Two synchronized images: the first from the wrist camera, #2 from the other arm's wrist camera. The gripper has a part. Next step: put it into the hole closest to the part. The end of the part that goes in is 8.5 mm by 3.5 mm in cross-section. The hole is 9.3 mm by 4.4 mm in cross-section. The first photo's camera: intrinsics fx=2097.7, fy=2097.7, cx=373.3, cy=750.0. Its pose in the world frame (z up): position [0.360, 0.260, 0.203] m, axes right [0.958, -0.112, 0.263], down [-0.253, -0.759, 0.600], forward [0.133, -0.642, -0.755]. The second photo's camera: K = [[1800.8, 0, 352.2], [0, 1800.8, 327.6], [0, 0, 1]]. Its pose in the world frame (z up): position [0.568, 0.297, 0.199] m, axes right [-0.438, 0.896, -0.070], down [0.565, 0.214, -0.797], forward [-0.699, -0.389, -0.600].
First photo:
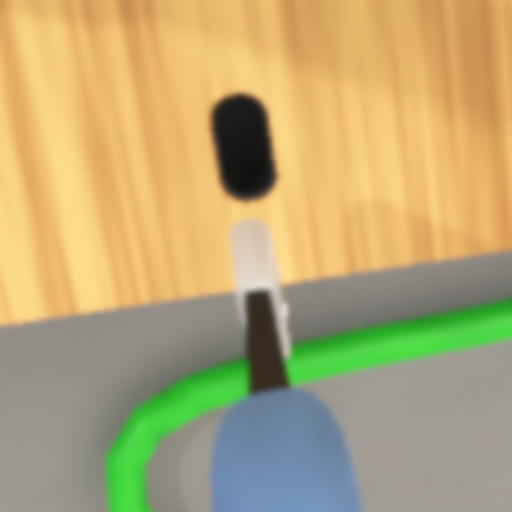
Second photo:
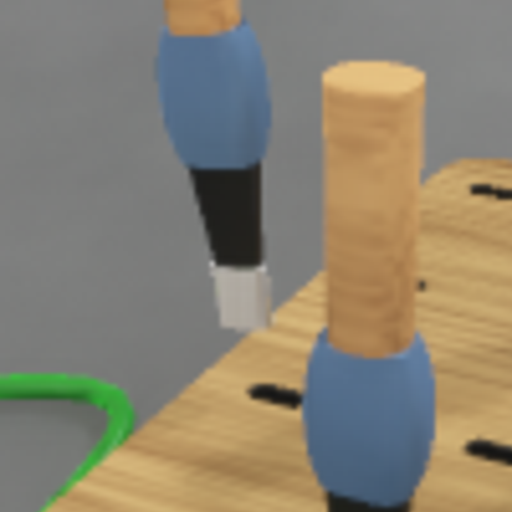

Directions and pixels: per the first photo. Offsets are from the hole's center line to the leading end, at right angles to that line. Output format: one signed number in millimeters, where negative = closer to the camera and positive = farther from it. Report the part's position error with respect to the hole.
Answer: 5.3

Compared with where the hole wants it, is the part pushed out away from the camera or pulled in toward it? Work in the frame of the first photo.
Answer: Pushed out

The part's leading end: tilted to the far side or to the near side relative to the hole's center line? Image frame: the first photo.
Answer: near side
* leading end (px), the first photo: x=255, y=258
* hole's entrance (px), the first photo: x=243, y=148
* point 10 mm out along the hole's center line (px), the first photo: x=249, y=197
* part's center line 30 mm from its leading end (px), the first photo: x=285, y=477
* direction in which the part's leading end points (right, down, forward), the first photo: [-0.12, -0.72, 0.69]
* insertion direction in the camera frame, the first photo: [-0.09, -0.63, 0.77]
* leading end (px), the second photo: x=247, y=324
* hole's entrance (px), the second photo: x=278, y=395
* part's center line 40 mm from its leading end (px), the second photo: x=210, y=70
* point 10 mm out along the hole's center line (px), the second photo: x=277, y=337
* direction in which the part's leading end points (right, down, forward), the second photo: [0.10, 0.90, 0.43]
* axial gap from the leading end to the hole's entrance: 10.7 mm
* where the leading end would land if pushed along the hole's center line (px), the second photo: x=248, y=386
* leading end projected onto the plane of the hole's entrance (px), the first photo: x=249, y=204

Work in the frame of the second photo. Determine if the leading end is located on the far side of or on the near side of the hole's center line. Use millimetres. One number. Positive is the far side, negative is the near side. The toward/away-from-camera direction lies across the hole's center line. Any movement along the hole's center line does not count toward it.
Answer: 2.9

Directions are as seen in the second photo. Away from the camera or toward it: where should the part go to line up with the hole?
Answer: Toward it

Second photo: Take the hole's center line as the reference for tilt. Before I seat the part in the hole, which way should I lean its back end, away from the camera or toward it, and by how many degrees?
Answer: Toward the camera, by 2.9 degrees.

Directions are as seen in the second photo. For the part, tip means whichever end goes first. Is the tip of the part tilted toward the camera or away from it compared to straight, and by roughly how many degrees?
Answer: Toward the camera, 2.9°
